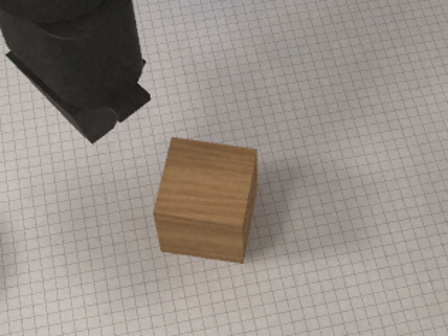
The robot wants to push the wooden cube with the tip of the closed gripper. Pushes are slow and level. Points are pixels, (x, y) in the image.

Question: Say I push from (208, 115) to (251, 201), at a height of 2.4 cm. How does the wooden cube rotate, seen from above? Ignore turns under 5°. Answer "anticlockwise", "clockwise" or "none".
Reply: clockwise
